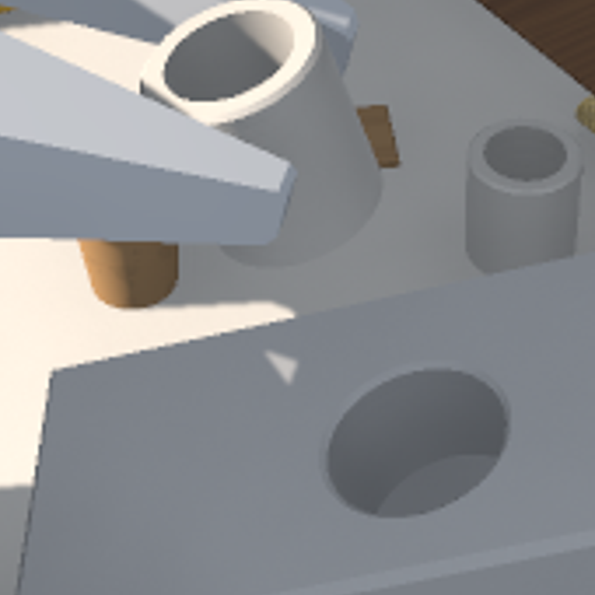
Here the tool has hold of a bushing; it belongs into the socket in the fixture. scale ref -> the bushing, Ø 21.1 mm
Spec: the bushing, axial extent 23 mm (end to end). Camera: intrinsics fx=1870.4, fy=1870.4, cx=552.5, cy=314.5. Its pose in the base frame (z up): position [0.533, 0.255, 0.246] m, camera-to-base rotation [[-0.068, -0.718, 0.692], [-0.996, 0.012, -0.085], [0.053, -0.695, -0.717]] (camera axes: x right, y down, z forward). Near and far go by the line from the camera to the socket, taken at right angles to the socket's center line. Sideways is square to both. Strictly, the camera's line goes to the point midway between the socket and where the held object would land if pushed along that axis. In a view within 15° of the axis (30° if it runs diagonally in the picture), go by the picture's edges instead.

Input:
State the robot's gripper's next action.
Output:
It's lined up and straight, so guide it straight in.
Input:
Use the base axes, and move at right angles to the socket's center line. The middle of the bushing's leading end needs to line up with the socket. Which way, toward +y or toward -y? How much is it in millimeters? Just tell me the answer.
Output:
-y, 1.1 mm
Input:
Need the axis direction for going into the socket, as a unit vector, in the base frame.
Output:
[0.00, -0.28, -0.96]
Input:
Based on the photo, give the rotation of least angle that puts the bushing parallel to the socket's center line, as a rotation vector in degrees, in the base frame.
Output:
[0, 0, 0]
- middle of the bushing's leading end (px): (297, 202)
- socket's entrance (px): (414, 436)
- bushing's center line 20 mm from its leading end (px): (237, 75)
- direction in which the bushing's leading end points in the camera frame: [0.23, 0.66, 0.71]
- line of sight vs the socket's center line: 42.8°
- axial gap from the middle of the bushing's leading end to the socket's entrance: 44.8 mm
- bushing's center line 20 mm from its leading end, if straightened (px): (237, 74)
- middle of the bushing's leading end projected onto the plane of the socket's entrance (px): (406, 436)
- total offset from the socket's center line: 1.2 mm
